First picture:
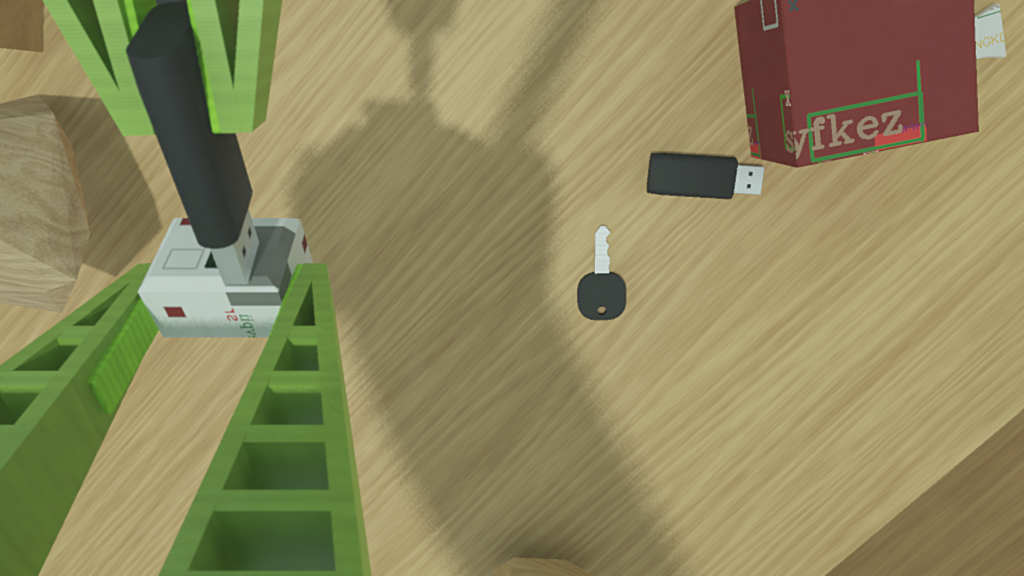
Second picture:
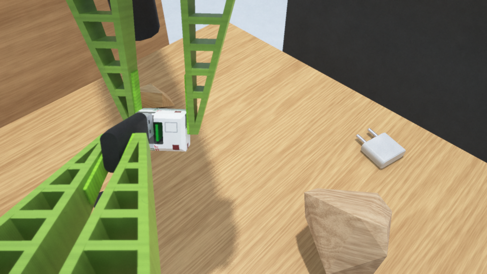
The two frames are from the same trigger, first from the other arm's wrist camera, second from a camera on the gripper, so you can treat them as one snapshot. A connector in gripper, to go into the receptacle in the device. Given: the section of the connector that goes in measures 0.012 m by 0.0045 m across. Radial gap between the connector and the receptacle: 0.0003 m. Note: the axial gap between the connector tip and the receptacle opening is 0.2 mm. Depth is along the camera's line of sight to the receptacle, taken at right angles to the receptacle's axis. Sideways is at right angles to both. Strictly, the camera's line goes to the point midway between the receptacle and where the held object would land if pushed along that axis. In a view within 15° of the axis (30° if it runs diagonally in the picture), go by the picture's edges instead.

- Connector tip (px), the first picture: [242, 263]
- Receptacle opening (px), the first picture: [225, 246]
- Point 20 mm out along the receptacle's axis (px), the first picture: [193, 166]
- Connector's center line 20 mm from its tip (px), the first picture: [214, 182]
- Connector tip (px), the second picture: [148, 124]
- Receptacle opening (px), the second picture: [158, 133]
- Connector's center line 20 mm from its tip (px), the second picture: [135, 134]
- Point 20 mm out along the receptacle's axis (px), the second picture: [147, 144]
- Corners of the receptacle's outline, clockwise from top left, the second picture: [152, 121], [162, 122], [163, 144], [154, 144]
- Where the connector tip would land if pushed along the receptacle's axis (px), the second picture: [149, 124]
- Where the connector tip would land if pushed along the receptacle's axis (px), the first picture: [242, 264]

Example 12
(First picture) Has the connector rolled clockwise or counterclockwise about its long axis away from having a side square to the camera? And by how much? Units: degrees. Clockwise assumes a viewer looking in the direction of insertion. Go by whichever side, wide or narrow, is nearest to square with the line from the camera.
23° clockwise

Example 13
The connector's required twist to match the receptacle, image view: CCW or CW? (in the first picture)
CW

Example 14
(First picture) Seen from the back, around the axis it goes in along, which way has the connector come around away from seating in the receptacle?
Counterclockwise

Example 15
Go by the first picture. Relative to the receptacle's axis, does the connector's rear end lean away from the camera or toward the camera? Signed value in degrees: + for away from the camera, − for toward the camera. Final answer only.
-1

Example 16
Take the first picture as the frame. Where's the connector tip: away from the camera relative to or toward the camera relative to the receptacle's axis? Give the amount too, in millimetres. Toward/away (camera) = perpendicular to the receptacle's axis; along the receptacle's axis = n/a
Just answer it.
7 mm toward

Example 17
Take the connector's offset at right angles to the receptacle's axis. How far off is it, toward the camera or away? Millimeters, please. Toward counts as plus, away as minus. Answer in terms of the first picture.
+7 mm

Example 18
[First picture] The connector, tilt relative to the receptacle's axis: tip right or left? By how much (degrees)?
2° left
